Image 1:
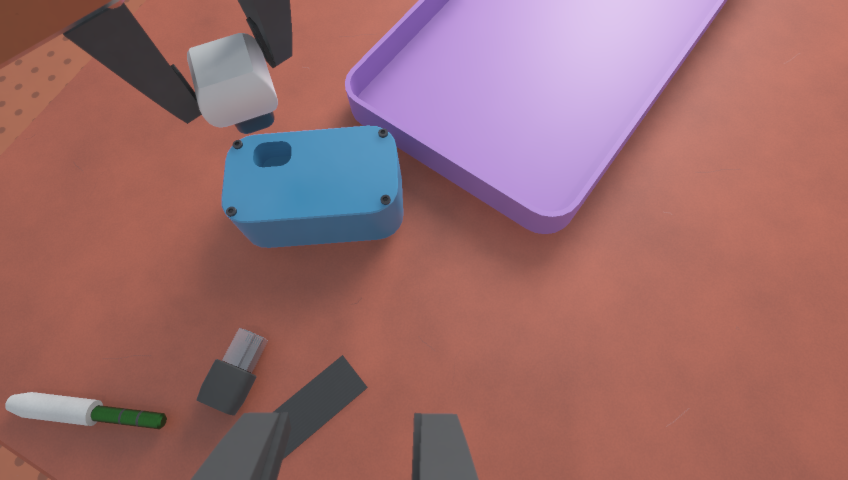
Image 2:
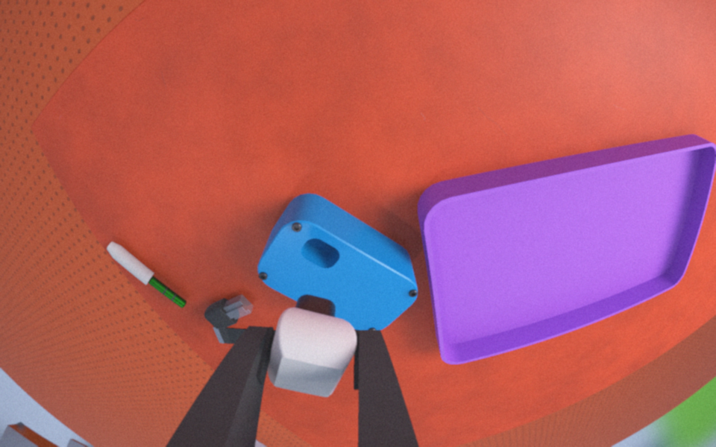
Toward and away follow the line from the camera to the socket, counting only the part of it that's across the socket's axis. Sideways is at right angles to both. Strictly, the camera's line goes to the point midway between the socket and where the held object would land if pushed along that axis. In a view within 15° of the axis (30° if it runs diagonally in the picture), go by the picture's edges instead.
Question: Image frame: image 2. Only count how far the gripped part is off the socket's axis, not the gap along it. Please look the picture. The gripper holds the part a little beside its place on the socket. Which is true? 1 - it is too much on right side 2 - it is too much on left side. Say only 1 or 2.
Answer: 1
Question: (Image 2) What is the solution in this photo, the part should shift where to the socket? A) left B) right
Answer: A
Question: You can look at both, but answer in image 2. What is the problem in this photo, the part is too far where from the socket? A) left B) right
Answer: B
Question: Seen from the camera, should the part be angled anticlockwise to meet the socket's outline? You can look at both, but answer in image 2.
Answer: No
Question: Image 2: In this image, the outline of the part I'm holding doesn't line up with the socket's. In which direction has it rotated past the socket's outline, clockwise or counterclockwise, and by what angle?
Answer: Counterclockwise, 17°.
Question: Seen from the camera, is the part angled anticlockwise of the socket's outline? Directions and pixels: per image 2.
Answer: Yes
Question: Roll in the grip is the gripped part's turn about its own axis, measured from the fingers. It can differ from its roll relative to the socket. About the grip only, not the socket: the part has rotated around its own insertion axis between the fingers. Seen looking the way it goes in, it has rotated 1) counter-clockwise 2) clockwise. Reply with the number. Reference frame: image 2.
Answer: 2
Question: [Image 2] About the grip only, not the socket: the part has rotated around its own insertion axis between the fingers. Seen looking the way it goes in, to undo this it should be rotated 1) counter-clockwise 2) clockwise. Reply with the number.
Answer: 1
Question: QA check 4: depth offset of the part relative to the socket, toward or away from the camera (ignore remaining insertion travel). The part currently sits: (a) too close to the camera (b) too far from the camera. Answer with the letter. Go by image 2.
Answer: b
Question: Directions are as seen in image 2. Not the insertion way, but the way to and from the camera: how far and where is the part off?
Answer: 4.2 mm too far from the camera
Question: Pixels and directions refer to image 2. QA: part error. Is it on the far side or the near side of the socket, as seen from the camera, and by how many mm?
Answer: Far side, 4.2 mm
